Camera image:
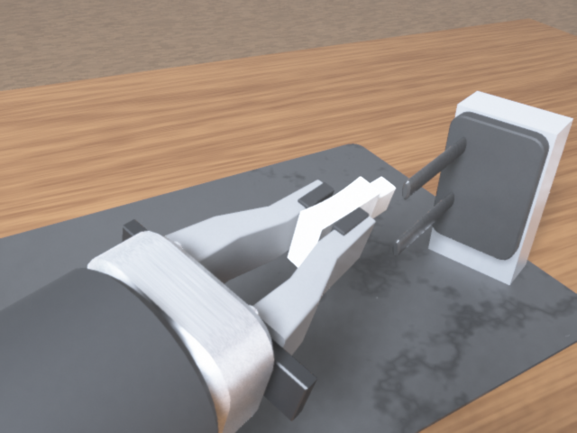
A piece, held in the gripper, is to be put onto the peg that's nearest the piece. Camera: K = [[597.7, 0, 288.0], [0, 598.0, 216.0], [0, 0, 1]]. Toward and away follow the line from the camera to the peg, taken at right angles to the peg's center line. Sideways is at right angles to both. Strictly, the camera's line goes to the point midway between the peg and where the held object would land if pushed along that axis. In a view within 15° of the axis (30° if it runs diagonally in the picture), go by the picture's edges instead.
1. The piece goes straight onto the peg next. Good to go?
No. Swing the piece's tail end 4 degrees toward the bottom of the picture and 5 degrees nearer to the camera, pivoting on its leading end. Twist it 14 degrees anticlockwise, as seen from its tail end. Shift the piece 5.1 mm toward the bottom of the picture and 4.3 mm nearer to the camera. Then push it straight on.
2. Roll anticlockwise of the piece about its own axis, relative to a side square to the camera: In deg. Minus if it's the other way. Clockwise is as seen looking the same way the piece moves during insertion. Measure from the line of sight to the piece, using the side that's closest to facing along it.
+26
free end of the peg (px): [405, 191]
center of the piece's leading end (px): [383, 193]
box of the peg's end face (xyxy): [402, 183, 407, 198]
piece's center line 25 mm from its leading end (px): [348, 215]
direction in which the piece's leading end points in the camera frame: [0.71, -0.41, 0.58]
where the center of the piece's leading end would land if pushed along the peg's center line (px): [392, 186]
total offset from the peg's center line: 6.7 mm
